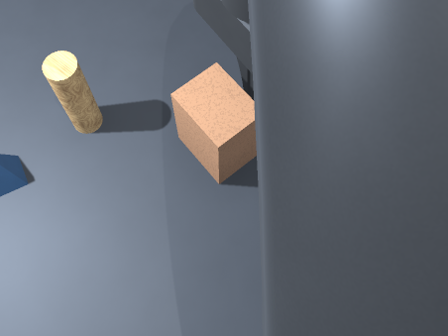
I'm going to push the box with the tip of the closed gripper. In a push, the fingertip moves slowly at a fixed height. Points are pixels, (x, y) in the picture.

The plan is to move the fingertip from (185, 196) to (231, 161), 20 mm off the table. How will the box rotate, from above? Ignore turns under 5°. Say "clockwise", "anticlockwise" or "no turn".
anticlockwise
